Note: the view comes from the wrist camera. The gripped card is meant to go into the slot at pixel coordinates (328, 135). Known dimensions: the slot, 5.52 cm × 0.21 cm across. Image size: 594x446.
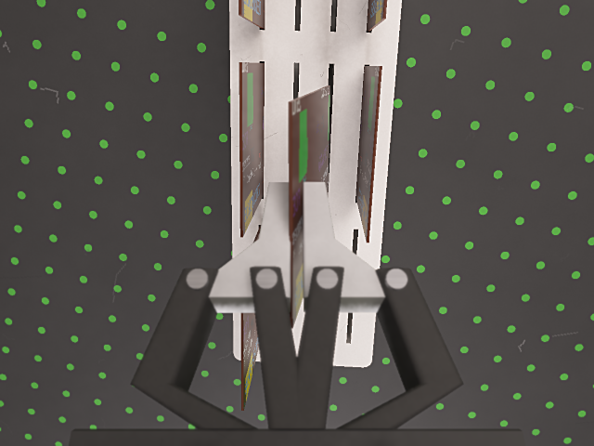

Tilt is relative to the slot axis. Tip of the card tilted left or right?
Right

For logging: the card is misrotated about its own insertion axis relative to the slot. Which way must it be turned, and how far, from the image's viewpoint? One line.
clockwise 1.6 degrees

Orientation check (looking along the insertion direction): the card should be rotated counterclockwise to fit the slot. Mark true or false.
False

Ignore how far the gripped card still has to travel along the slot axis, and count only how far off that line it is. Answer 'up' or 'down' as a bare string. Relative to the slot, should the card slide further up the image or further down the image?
up

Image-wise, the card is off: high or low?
Low
